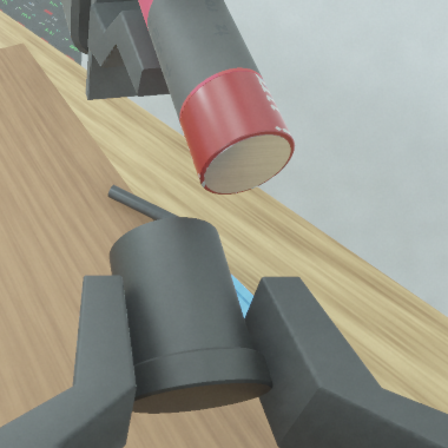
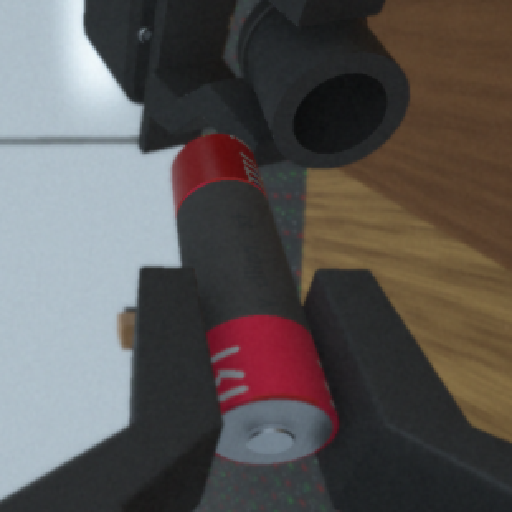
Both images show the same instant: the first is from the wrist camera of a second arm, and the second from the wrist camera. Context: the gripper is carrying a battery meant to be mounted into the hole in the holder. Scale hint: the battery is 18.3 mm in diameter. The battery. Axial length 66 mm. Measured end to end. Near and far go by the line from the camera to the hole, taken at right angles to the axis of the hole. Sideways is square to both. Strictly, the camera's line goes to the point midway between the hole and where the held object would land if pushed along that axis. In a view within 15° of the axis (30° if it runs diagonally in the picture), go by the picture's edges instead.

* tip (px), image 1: (246, 166)
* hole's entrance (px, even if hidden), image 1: (162, 249)
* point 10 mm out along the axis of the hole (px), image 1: (155, 217)
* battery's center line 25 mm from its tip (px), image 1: (211, 82)
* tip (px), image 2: (212, 170)
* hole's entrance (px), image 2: (339, 115)
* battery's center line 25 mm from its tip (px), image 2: (228, 243)
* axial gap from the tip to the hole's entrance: 3.2 mm
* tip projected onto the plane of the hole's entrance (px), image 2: (210, 161)
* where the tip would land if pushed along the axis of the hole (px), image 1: (250, 179)
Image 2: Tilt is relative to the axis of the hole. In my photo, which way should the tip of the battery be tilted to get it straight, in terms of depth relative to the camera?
Toward the camera
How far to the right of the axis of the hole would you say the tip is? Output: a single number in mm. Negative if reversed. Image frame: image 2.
-27.5
